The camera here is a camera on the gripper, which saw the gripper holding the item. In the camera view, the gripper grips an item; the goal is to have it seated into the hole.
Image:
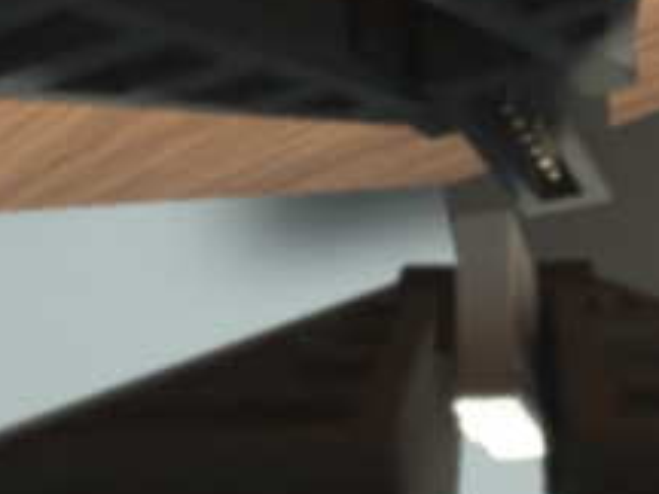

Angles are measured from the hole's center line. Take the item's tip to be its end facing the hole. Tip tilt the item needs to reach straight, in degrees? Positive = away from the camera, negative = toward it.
+4°
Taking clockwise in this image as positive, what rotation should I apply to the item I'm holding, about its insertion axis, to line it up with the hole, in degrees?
-11°
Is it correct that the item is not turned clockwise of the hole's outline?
No
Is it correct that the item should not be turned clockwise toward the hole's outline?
Yes
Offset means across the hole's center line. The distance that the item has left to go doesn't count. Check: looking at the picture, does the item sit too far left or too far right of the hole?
Too far left
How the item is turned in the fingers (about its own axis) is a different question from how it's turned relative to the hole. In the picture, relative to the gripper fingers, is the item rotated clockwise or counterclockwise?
It's rotated counterclockwise.
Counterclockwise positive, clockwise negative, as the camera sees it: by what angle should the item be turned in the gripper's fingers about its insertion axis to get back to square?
-8°
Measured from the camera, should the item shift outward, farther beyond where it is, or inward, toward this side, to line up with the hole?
Inward
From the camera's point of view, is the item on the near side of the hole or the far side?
The far side.
